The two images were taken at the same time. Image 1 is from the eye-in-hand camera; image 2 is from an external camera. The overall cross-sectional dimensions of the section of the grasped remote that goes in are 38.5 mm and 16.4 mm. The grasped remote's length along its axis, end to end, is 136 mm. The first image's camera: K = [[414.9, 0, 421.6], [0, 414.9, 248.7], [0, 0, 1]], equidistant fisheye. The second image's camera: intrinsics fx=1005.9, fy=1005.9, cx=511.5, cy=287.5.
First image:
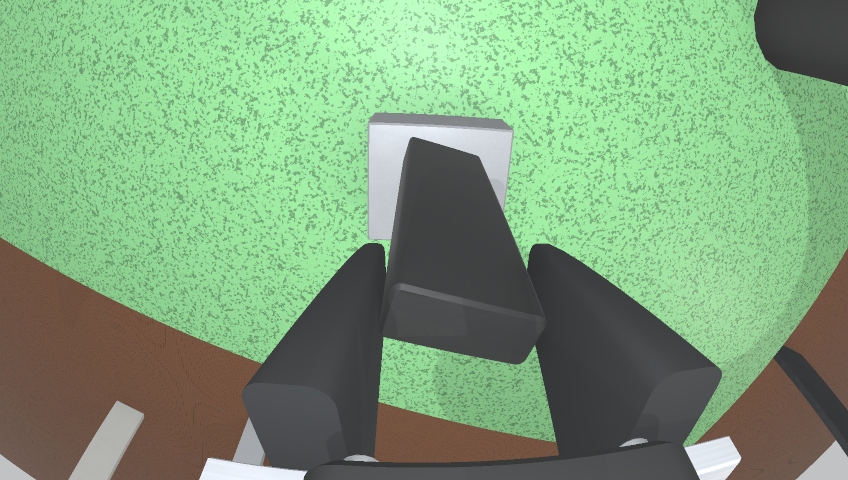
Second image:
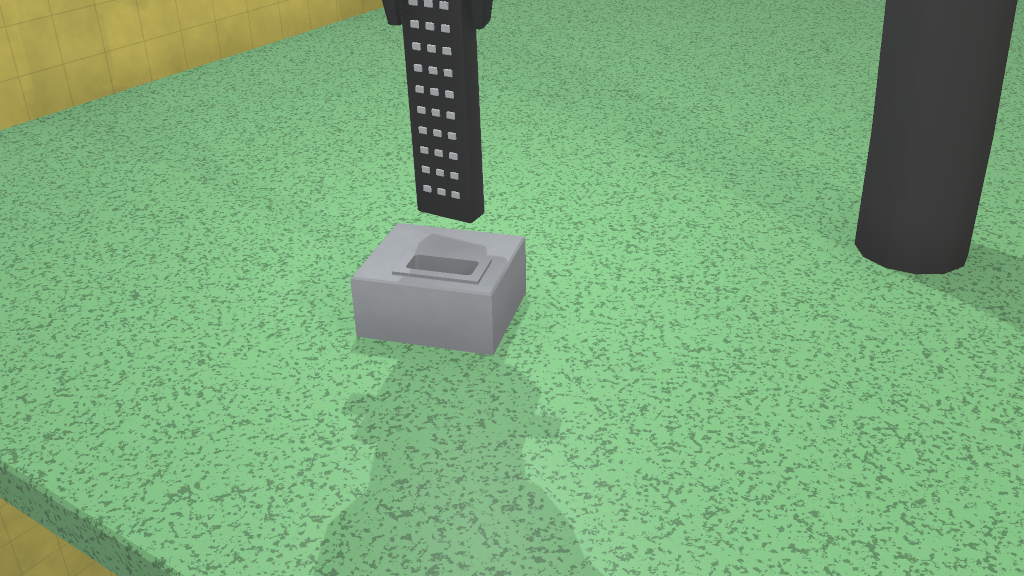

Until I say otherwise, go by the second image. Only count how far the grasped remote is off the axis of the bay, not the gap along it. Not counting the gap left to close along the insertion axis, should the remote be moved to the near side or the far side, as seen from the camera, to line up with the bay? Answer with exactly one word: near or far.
near
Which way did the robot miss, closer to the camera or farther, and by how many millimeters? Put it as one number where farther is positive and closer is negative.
+35 mm
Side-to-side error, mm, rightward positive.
7 mm
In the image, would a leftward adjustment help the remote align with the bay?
Yes
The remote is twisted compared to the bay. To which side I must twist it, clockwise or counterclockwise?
Counterclockwise
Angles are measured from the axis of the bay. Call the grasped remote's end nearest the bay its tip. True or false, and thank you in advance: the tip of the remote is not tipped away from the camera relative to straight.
False
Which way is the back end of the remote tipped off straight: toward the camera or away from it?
The back end is tipped toward the camera.
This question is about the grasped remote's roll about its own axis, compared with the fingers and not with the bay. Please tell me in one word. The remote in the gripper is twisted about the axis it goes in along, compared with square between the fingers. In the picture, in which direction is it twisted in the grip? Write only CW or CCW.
CW
